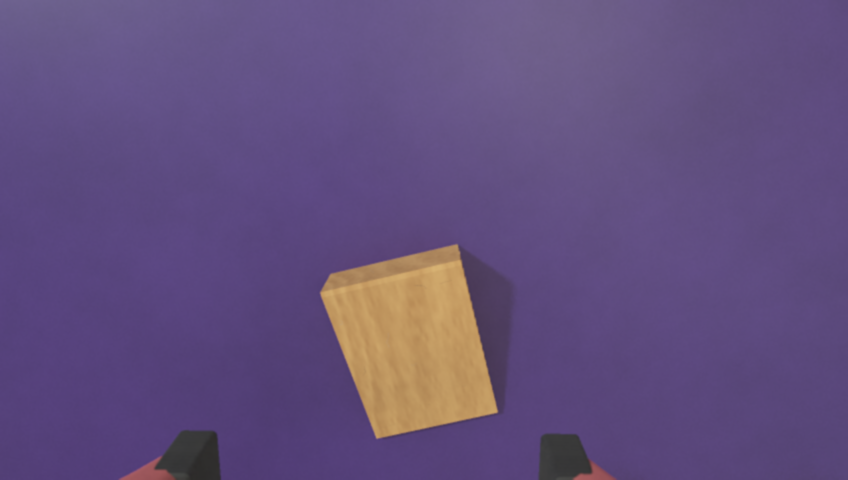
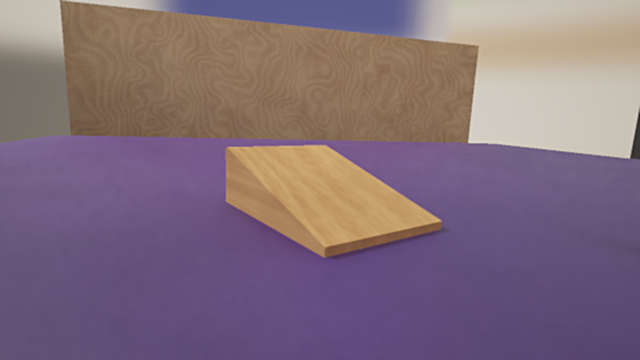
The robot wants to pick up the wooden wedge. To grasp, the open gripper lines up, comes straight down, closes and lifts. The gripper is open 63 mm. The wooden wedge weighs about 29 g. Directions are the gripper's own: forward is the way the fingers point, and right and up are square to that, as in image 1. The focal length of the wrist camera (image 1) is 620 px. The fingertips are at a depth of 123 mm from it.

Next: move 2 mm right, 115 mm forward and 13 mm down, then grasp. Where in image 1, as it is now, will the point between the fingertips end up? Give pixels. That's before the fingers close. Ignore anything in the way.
[409, 323]

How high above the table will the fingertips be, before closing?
8 mm

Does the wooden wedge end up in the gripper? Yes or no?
Yes

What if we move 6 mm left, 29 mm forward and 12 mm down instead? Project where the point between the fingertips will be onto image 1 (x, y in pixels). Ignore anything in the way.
[363, 444]
